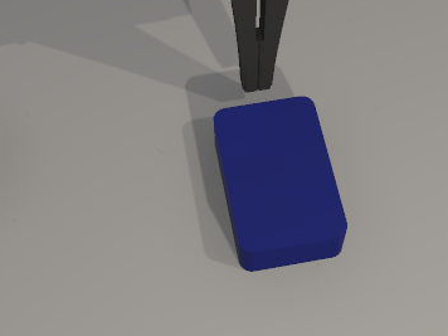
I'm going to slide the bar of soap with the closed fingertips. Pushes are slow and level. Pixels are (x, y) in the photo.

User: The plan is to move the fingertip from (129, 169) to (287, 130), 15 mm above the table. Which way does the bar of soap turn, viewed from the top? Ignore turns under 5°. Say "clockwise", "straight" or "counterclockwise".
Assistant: clockwise
